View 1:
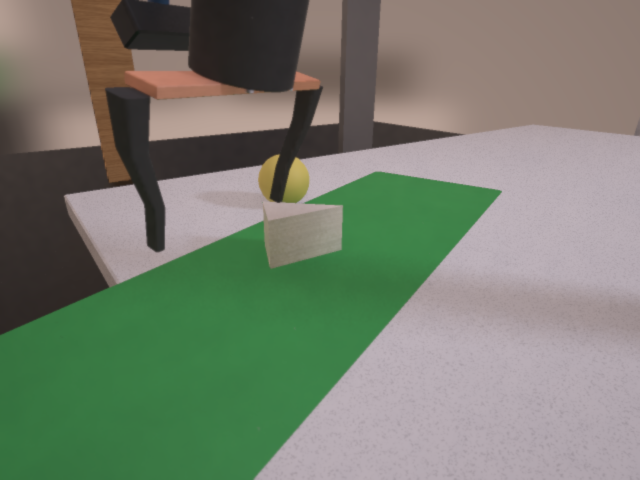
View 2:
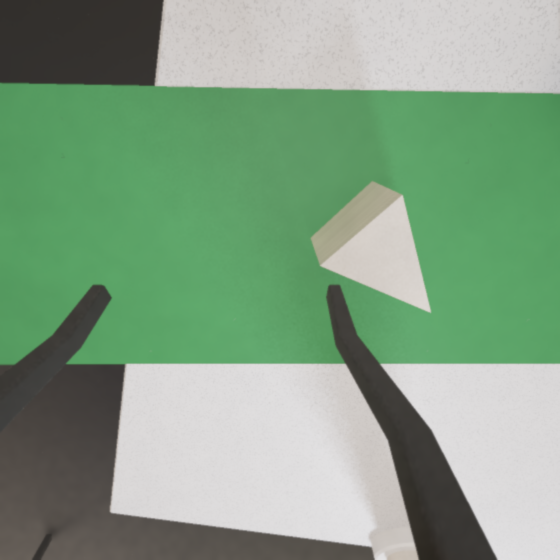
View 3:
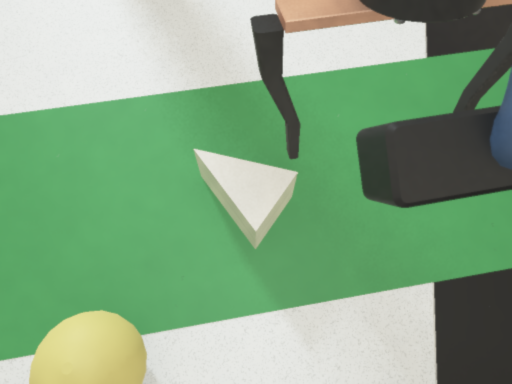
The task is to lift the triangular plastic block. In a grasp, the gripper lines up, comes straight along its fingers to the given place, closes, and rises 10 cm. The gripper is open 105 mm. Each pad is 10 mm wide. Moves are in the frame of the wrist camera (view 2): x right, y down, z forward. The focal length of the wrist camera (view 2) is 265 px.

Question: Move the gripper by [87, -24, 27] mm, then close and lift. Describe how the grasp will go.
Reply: It's held firmly, and lifts cleanly.
